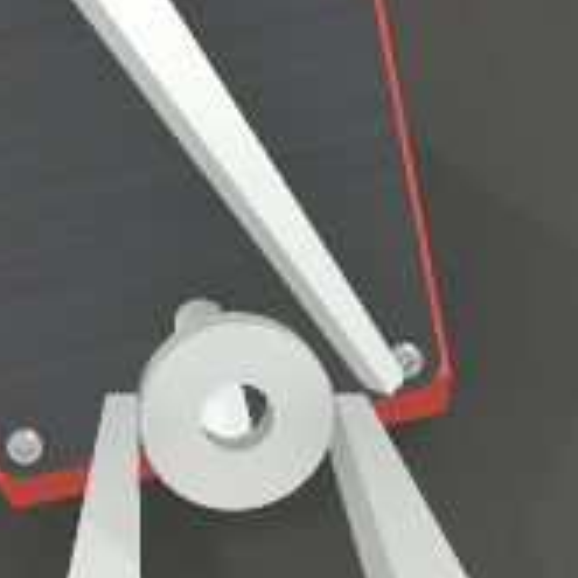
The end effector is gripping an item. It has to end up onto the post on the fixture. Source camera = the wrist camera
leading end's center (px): (231, 404)
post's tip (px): (221, 426)
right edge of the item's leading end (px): (324, 382)
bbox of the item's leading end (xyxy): [136, 312, 326, 493]
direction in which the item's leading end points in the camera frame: [-0.08, -0.24, 0.97]
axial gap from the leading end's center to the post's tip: 12.6 mm
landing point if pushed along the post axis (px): (222, 364)
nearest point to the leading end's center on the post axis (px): (229, 469)
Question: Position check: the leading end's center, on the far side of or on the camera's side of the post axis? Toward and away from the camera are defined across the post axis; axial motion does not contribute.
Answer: camera's side
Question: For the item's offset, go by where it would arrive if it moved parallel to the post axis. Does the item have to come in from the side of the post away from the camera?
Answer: No
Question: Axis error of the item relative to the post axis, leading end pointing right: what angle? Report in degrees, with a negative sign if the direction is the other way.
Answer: -4
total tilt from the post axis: 4°
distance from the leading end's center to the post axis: 8.0 mm
